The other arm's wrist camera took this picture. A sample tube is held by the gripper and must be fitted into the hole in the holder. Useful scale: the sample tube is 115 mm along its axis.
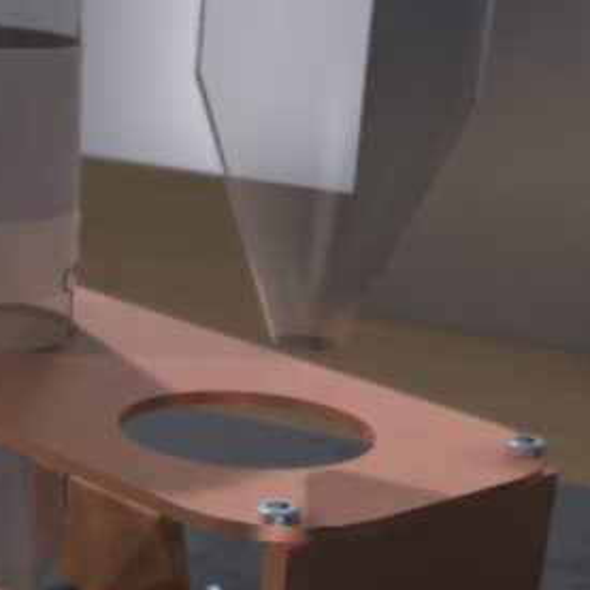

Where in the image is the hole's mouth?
(247, 427)
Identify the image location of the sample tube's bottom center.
(306, 342)
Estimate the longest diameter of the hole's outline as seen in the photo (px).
259
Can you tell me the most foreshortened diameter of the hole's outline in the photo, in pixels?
77
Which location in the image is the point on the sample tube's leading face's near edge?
(306, 350)
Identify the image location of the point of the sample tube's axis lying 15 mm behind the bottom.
(323, 190)
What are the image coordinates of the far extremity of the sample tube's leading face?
(306, 335)
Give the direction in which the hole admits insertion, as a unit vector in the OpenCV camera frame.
[-0.06, 0.89, 0.46]
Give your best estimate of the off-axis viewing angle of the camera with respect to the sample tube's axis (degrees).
77
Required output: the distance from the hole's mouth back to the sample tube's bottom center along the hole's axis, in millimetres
11.7
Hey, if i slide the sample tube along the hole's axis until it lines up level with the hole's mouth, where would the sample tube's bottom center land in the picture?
(296, 453)
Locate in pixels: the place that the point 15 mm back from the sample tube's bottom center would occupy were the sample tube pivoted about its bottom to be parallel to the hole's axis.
(320, 190)
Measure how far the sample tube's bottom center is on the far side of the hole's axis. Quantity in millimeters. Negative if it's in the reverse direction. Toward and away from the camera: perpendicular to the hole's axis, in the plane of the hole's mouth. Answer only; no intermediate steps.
-7.7
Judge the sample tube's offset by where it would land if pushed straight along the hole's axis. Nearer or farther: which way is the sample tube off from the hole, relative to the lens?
Nearer
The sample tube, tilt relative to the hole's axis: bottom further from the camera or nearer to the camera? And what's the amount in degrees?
1° nearer
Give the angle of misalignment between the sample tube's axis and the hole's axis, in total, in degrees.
2
